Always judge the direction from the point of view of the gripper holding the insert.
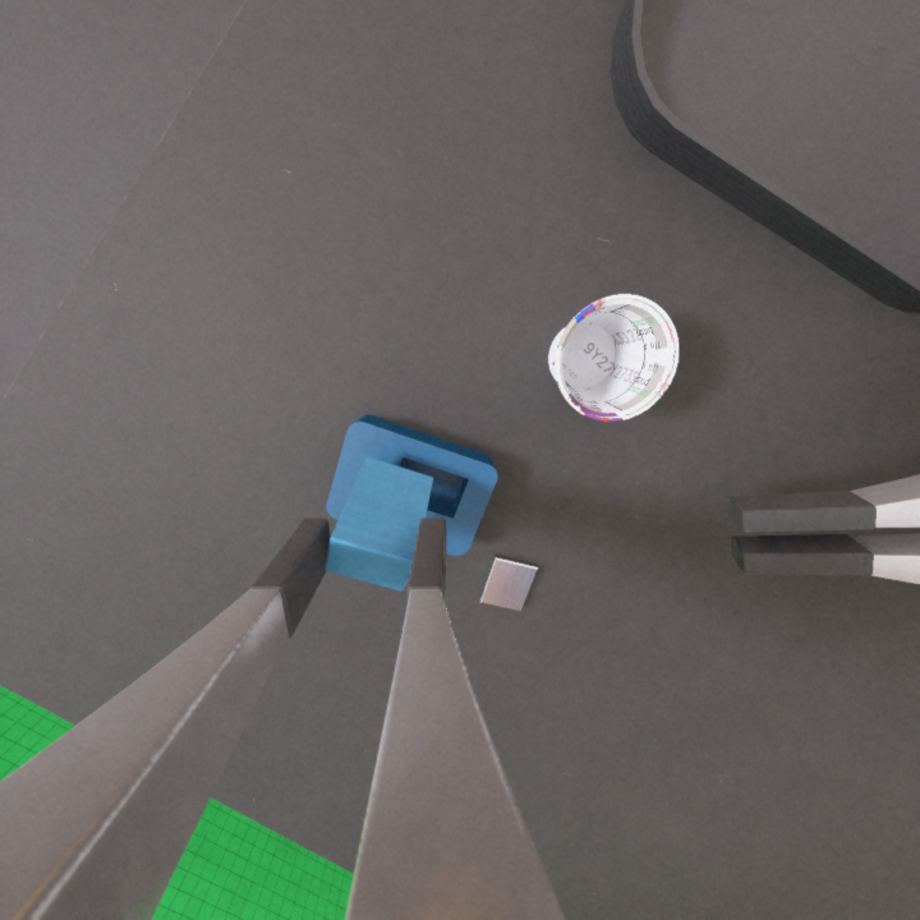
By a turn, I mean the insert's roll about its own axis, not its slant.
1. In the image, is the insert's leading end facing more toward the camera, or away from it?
away

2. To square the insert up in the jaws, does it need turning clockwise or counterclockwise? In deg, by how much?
19° counterclockwise
